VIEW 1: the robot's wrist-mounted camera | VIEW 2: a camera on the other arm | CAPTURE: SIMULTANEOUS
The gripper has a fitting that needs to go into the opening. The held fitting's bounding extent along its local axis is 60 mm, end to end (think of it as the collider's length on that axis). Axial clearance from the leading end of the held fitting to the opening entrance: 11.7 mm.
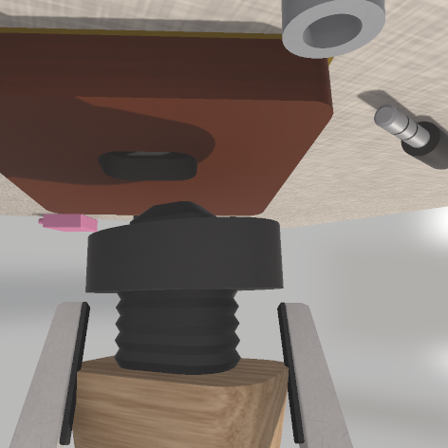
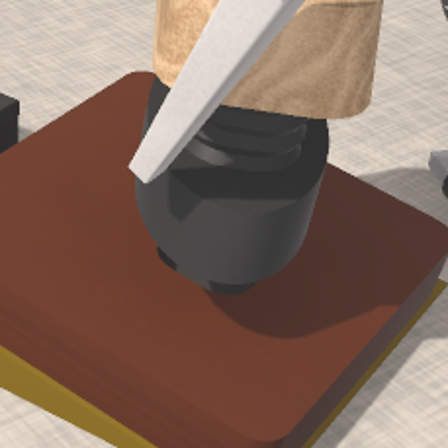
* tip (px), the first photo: [176, 206]
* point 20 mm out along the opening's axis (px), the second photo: [247, 169]
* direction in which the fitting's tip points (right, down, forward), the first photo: [-0.01, -0.98, 0.21]
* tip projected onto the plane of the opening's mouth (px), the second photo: [201, 263]
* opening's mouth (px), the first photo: [149, 167]
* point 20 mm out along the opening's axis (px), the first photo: [146, 234]
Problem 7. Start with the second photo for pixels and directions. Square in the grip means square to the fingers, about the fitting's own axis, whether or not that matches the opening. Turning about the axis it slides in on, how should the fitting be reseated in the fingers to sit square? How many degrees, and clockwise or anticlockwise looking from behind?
31 degrees clockwise
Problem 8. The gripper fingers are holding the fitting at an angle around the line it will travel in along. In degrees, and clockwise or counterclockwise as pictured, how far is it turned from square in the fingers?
31 degrees, counterclockwise
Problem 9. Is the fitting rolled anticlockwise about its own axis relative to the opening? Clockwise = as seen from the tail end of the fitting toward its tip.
yes
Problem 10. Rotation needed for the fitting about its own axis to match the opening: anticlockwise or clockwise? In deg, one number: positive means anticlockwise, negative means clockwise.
-31
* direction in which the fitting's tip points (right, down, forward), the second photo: [-0.12, 0.79, 0.60]
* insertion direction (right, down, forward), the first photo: [0.00, -0.97, 0.26]
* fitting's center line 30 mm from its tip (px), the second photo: [245, 87]
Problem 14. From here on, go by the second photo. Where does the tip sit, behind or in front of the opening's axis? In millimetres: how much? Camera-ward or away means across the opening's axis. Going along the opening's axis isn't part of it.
in front, 7.3 mm
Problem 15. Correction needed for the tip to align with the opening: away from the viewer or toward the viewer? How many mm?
away, 7.3 mm
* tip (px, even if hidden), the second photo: [214, 218]
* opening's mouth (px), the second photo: [223, 247]
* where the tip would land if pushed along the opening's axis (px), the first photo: [176, 168]
